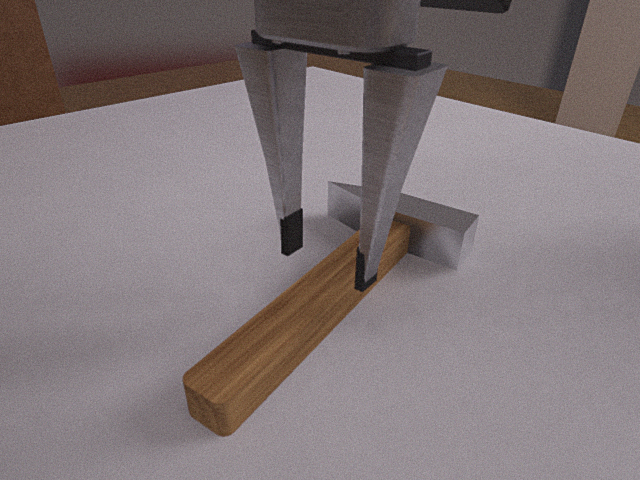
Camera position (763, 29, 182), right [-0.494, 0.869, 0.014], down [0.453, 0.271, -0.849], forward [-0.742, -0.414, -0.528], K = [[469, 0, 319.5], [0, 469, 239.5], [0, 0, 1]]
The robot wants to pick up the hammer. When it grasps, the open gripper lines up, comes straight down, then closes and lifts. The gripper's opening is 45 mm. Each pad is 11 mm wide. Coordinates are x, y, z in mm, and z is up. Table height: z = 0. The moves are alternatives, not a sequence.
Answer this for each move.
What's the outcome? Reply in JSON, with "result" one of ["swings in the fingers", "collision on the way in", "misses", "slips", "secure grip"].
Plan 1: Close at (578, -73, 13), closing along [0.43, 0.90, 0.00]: {"result": "swings in the fingers"}
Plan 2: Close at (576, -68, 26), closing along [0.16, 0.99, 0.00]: {"result": "misses"}
